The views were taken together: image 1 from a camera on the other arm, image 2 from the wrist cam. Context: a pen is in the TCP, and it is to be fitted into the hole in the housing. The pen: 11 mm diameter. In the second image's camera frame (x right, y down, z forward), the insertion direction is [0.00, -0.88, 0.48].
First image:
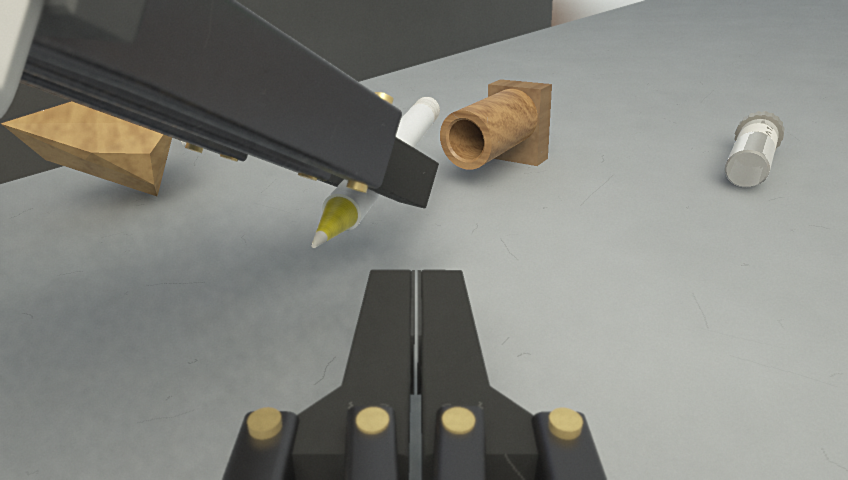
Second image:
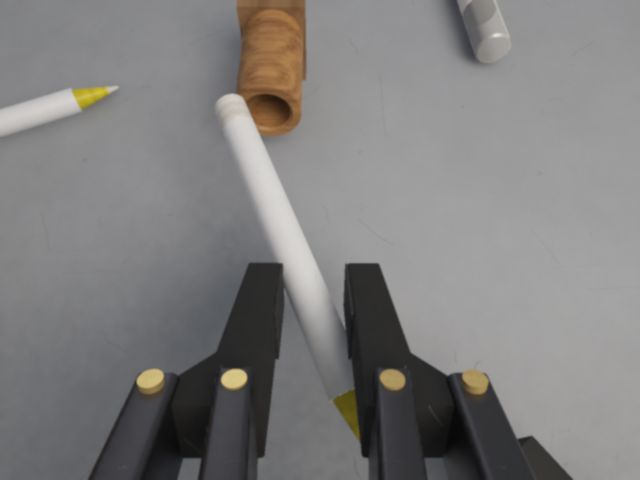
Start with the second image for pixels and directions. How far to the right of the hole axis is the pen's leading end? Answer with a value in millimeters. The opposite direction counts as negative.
-14
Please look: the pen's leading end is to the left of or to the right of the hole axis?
Left
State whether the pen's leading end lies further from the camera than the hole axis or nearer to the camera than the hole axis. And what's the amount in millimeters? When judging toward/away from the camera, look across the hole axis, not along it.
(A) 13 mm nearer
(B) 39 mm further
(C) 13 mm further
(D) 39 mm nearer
A
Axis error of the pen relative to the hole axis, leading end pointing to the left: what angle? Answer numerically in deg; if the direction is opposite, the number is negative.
21.7
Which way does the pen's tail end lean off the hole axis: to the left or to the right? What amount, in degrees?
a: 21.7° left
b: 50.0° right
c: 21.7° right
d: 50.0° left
c
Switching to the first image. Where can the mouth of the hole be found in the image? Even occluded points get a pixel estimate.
(465, 140)
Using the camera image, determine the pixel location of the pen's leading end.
(427, 109)
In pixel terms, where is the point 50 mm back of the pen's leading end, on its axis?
(396, 146)
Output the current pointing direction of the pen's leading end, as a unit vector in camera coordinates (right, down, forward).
[0.23, -0.46, 0.86]
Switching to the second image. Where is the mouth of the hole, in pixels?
(267, 113)
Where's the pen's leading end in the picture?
(229, 104)
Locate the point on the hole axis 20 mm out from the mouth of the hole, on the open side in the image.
(264, 152)
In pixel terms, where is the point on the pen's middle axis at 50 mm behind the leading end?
(276, 218)
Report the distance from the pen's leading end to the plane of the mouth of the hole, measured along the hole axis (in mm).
11 mm
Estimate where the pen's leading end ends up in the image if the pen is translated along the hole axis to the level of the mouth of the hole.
(232, 82)
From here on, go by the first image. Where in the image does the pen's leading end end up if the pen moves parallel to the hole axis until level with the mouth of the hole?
(442, 103)
